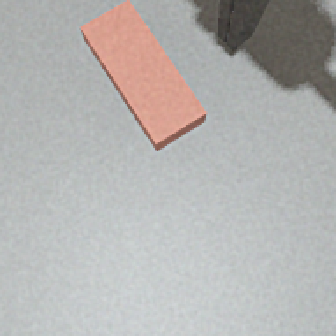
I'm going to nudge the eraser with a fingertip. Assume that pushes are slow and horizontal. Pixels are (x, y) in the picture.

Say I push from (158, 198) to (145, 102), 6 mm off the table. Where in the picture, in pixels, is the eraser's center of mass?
(142, 75)

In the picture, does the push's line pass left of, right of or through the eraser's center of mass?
Through it

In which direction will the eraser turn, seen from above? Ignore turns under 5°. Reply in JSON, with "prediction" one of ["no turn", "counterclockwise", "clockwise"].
{"prediction": "no turn"}
